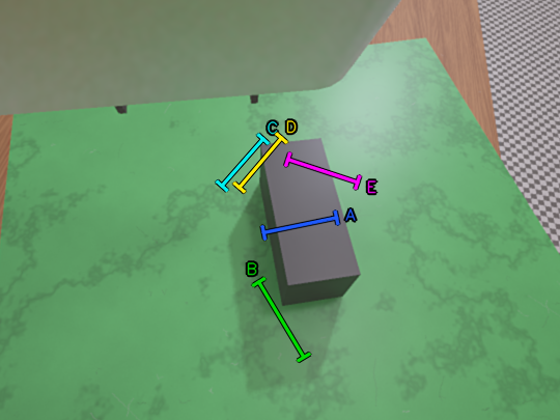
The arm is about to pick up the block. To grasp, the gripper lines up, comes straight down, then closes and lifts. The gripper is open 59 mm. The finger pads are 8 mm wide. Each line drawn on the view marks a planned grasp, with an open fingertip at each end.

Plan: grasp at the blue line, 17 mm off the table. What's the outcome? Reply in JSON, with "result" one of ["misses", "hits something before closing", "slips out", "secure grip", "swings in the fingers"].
{"result": "secure grip"}
